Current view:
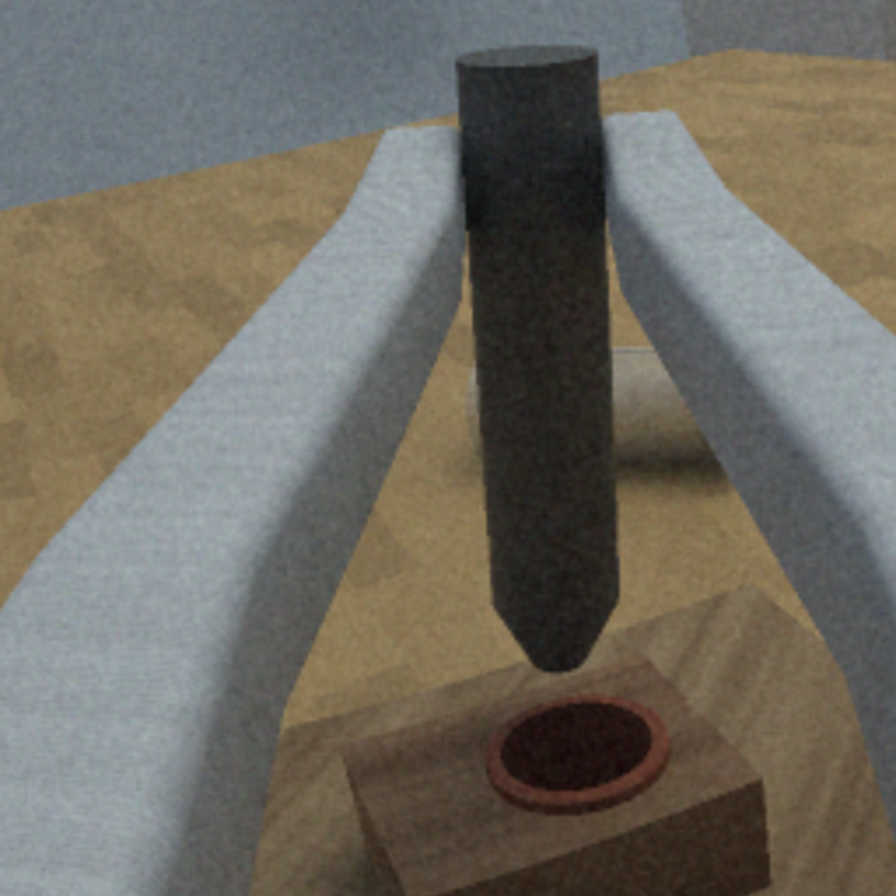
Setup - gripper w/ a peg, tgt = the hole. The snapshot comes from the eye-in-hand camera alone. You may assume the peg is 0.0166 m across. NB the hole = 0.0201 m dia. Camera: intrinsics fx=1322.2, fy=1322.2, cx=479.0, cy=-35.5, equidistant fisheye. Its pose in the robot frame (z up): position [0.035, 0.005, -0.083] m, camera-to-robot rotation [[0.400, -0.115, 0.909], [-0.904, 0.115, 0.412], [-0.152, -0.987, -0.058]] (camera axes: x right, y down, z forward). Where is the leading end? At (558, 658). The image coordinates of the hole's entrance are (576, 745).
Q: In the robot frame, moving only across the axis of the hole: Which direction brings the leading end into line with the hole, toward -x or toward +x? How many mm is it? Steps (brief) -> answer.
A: Move to the right ≈ 0.4 mm, along [0.43, -0.90, 0.00]
Move further from the camera ≈ -7.3 mm, along [0.90, 0.43, 0.00]
x: 0.4 × 0.43 + -7.3 × 0.9 = -6.4 mm
Answer: 6.4 mm -x
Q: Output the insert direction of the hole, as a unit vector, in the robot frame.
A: [0.00, 0.00, -1.00]
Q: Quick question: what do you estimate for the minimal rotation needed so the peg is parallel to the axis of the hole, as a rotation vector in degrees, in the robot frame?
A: [-5, -2, 0]
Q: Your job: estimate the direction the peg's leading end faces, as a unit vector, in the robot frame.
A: [-0.03, 0.09, -1.00]
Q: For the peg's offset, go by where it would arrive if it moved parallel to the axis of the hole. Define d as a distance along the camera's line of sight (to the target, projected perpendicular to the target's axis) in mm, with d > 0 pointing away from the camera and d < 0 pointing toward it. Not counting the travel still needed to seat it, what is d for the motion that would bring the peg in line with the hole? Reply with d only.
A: -7.3
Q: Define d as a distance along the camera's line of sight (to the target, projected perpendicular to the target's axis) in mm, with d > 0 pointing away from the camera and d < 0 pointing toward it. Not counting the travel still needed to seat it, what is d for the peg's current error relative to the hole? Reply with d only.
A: 7.3
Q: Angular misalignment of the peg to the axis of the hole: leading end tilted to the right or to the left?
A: left
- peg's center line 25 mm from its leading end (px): (550, 498)
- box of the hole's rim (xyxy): [500, 702, 652, 791]
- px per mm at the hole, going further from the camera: 4.4
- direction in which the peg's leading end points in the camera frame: [0.06, 1.00, 0.07]
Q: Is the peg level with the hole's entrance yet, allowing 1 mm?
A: no
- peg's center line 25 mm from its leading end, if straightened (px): (532, 499)
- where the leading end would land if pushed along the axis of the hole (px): (568, 715)
